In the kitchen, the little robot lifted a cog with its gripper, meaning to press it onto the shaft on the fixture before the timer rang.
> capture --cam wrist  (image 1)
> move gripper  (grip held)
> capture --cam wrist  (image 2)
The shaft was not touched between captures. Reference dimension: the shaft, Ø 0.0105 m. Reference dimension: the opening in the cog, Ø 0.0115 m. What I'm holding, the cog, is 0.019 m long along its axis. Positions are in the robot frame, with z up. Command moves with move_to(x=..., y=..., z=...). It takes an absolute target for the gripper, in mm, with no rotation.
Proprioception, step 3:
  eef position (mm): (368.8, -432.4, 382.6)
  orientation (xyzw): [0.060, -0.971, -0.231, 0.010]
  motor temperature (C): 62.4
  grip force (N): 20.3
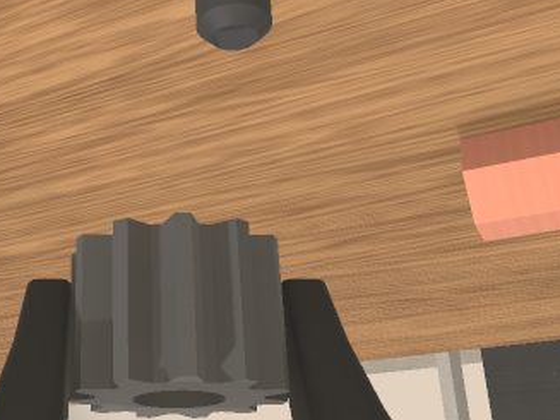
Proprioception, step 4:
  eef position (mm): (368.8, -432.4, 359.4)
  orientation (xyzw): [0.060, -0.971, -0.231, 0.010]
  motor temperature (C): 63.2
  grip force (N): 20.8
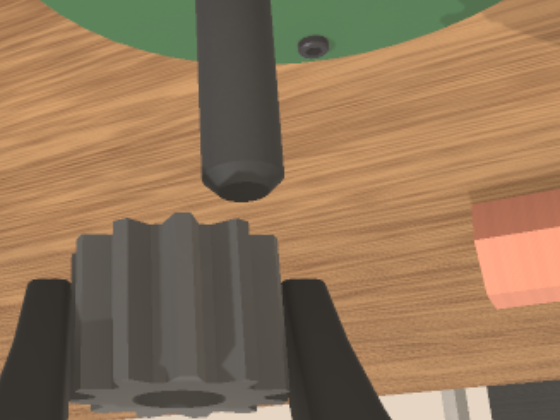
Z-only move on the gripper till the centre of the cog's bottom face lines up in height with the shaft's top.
move_to(x=368.8, y=-432.4, z=353.2)
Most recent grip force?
20.8 N
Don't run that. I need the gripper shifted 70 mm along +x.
move_to(x=438.8, y=-432.4, z=359.4)
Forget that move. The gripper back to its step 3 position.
move_to(x=368.8, y=-432.4, z=382.6)
